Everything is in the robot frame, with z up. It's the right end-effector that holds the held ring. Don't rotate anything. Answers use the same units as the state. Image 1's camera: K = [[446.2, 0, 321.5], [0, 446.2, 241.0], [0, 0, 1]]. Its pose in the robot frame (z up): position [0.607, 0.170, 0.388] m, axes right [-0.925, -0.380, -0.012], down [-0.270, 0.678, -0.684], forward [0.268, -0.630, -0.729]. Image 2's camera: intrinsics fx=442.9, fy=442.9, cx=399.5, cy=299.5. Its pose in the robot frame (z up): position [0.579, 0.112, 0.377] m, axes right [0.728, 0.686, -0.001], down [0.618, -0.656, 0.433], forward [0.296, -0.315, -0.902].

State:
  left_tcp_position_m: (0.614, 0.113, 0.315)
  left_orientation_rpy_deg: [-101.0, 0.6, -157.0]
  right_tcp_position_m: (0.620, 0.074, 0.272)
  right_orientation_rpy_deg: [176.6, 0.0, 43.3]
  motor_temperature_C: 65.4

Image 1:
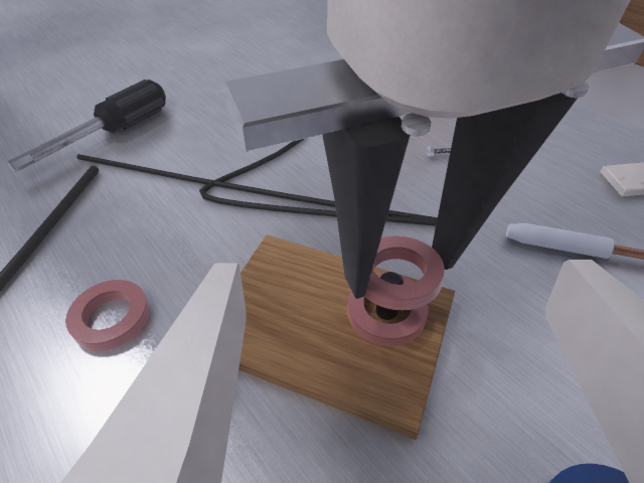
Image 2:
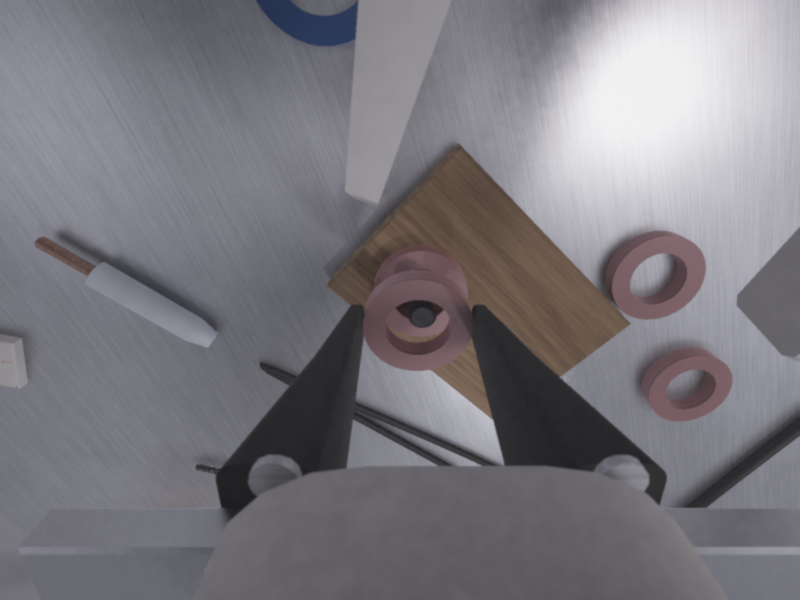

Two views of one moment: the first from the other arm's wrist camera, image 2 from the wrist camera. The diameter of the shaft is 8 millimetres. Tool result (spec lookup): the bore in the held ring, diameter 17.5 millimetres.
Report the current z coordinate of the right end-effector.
0.272
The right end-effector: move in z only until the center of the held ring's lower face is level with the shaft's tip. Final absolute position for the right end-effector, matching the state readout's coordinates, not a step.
(0.620, 0.074, 0.271)
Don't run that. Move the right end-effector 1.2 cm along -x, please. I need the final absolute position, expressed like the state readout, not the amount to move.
(0.608, 0.074, 0.272)
